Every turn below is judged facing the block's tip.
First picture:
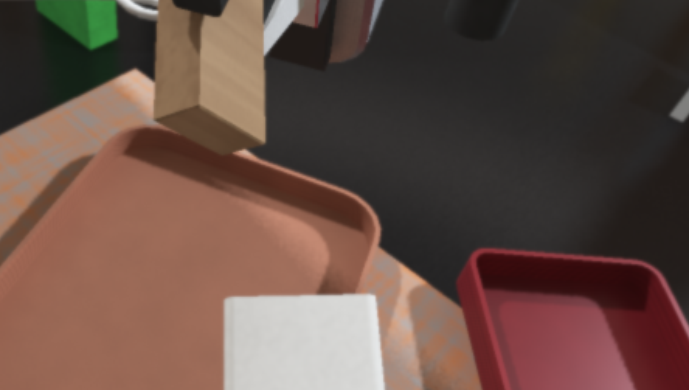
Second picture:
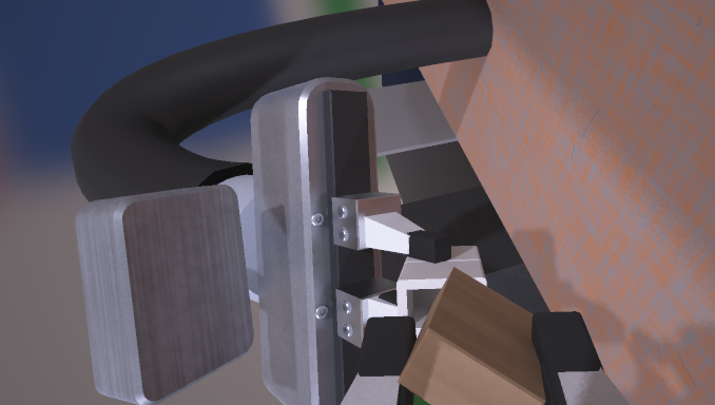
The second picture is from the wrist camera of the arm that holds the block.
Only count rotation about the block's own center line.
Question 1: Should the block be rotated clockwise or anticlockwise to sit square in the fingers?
Clockwise
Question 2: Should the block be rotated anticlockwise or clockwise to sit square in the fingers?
Clockwise
